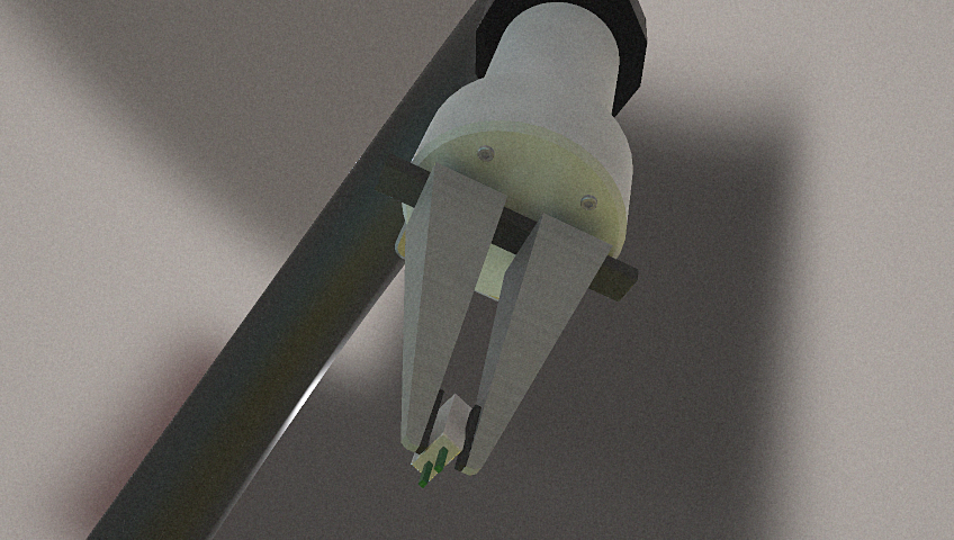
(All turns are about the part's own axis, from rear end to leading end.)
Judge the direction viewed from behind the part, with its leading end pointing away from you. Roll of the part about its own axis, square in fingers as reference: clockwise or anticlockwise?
anticlockwise
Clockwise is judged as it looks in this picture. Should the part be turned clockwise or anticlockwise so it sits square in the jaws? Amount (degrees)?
anticlockwise, 18°
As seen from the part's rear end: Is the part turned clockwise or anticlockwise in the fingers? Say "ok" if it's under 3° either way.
anticlockwise
